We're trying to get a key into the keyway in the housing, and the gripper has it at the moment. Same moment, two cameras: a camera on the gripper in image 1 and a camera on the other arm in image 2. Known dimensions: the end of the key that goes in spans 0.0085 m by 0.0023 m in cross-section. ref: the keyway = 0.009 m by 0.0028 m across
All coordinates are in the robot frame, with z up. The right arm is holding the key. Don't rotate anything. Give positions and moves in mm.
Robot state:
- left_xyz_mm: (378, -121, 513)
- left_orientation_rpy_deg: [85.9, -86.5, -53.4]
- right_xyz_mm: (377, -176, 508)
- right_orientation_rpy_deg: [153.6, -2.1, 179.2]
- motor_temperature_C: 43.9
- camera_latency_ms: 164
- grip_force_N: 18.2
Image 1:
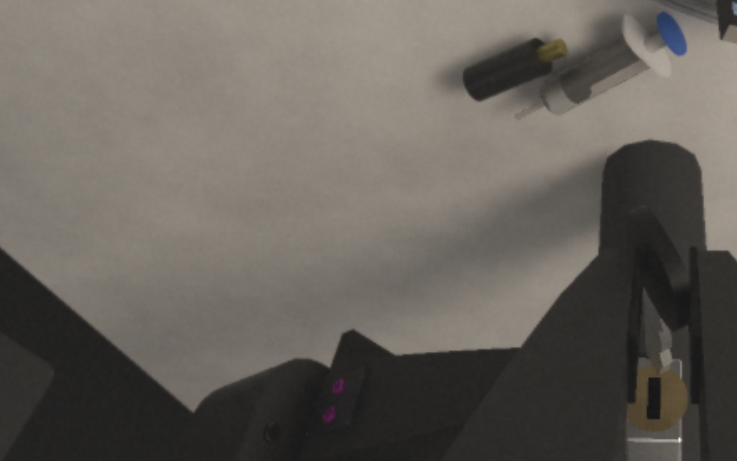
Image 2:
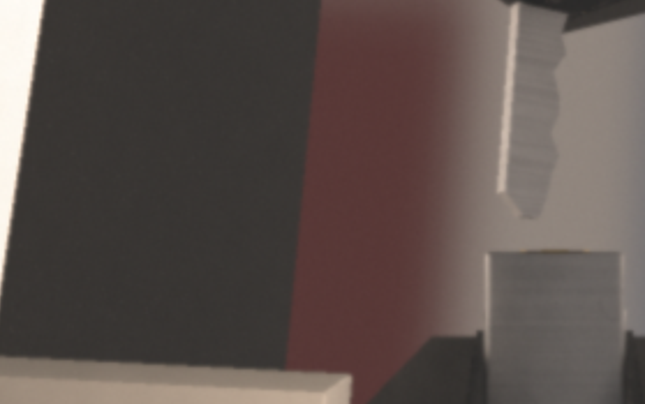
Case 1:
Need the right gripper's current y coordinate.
-176
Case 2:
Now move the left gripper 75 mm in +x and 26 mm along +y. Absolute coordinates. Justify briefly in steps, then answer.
Now at (378, -121, 513)
Move by (75, 26, 0)
x: 378 + 75 = 453
y: -121 + 26 = -95
z: 513 + 0 = 513
Answer: (453, -95, 513)
